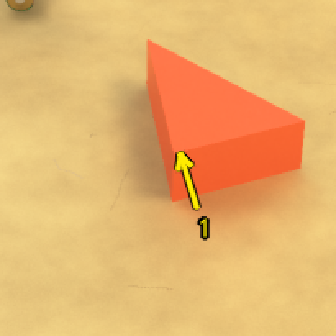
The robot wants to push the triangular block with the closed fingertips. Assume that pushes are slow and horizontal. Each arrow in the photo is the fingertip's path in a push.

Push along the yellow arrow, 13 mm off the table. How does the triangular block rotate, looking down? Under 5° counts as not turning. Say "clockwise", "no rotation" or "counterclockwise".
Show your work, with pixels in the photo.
The push goes from [196, 207] to [180, 154].
In the photo, it goes mostly up.
The center of mass is at [205, 125].
The push's line passes left of the center of mass.
Pushing up, left of the center of mass, turns it clockwise.
Answer: clockwise
